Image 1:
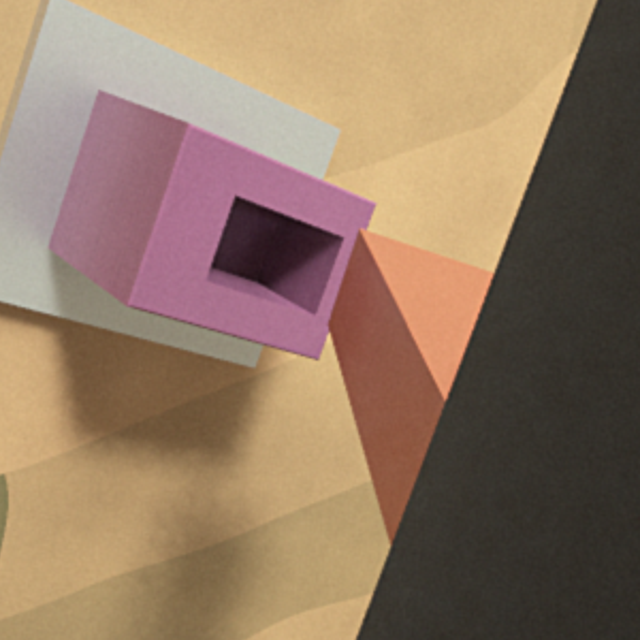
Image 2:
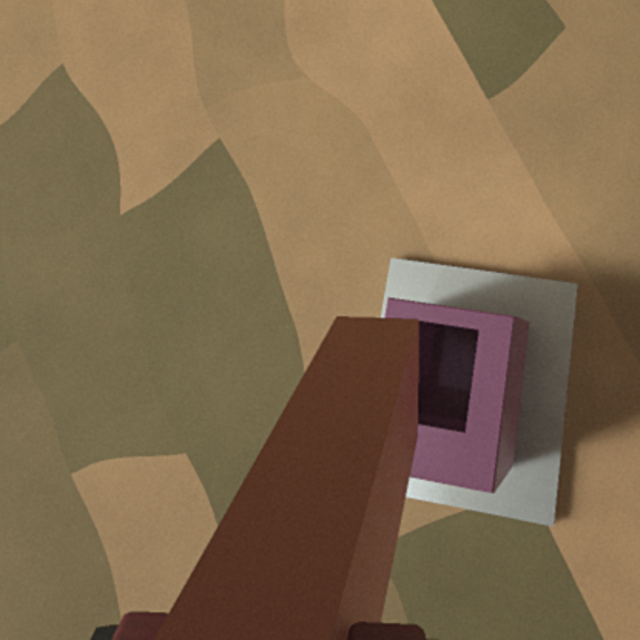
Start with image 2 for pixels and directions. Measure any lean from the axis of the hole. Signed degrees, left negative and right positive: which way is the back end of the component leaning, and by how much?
+6°

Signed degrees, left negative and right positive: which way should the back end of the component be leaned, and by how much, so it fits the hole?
-6°

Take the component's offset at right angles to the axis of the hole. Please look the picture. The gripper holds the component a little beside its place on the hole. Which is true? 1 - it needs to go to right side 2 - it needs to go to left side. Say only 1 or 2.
1

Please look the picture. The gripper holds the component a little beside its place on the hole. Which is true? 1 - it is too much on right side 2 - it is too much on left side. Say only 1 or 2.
2

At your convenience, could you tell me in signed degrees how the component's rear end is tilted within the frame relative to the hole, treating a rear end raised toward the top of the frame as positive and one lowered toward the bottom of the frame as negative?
-23°

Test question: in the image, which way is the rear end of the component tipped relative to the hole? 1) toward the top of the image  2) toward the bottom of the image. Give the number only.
2

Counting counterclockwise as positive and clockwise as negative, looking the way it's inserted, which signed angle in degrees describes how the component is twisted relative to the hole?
5°

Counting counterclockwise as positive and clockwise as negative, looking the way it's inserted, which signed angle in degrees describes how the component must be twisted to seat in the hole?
-5°

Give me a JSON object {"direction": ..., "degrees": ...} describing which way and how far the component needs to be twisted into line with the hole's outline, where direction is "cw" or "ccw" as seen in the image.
{"direction": "cw", "degrees": 5}

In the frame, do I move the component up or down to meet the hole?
down

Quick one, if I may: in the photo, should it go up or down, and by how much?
Down, 1.1 mm

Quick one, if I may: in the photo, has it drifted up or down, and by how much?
Up, 1.1 mm
